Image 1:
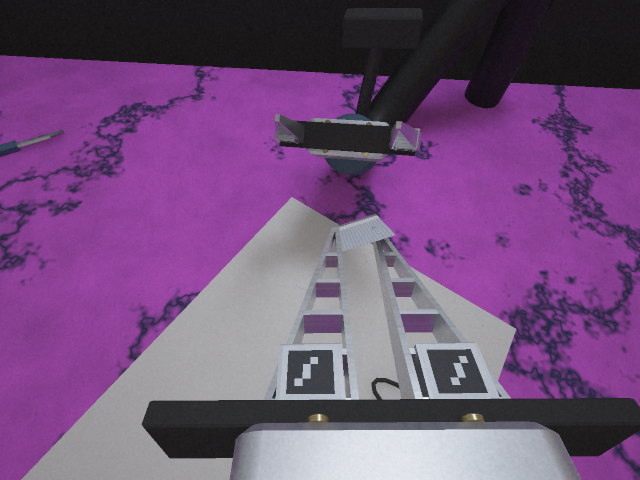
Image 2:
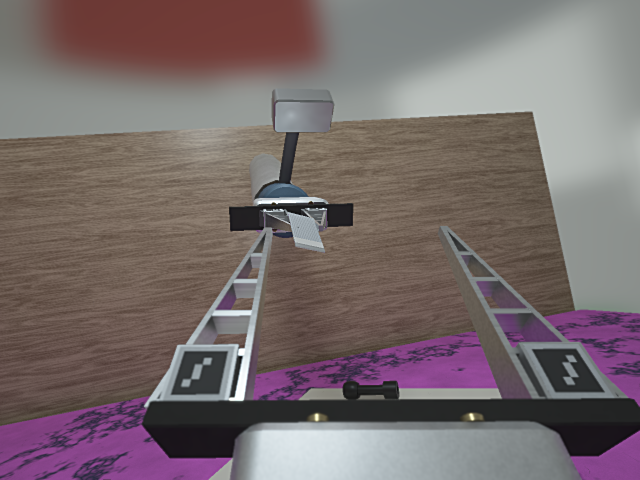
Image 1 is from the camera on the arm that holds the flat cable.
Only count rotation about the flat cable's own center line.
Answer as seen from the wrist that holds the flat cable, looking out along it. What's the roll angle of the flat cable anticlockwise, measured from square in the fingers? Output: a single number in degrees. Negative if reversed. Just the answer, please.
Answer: +18
